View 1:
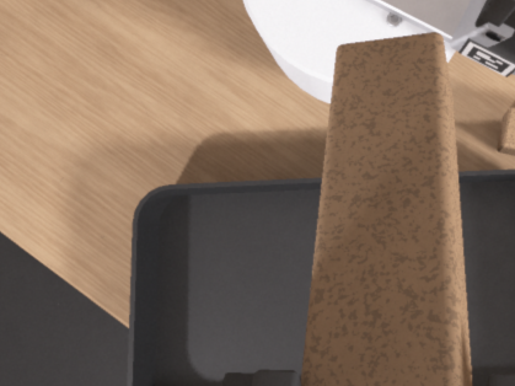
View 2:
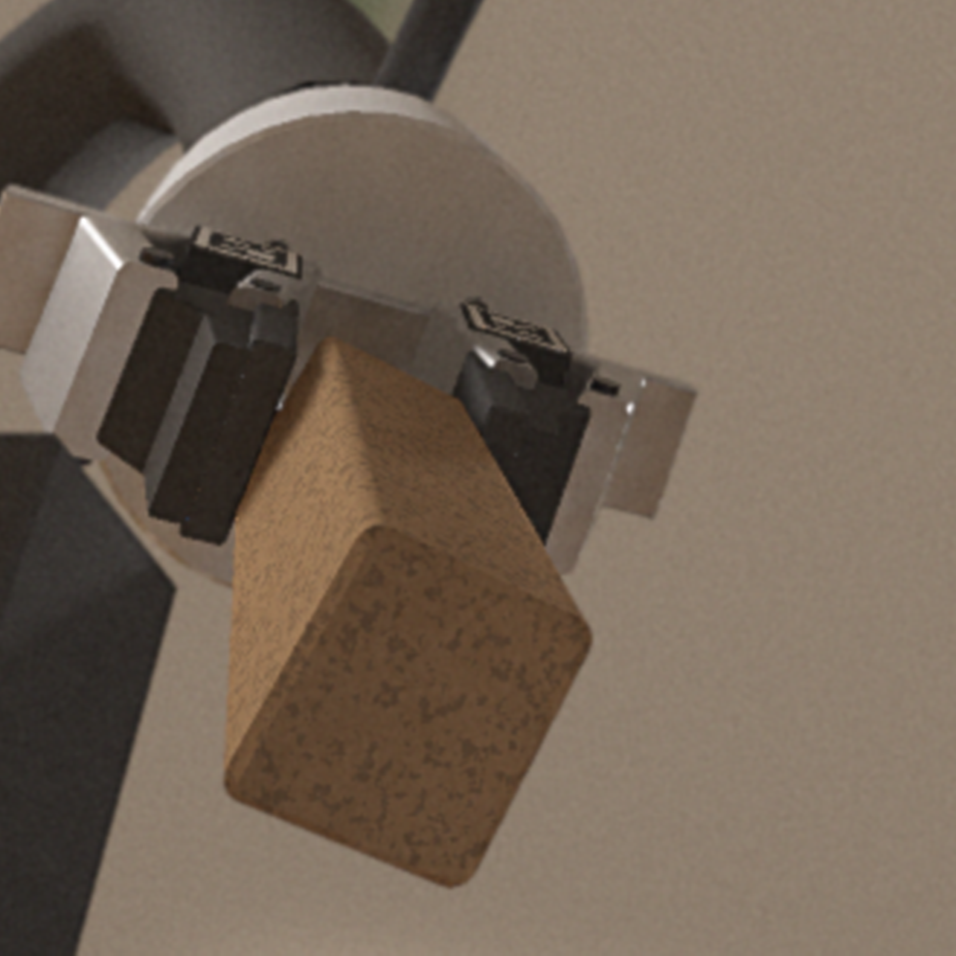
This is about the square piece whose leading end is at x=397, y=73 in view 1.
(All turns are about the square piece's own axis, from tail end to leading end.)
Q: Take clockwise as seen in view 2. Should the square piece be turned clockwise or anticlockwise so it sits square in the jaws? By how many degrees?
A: anticlockwise, 11°
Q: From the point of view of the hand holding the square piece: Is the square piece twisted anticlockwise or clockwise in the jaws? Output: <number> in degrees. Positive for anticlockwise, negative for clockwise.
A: 11
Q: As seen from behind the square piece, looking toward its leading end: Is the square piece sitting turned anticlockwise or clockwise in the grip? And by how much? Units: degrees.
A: anticlockwise, 11°
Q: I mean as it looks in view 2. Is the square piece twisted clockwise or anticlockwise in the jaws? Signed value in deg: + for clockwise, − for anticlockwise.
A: 11
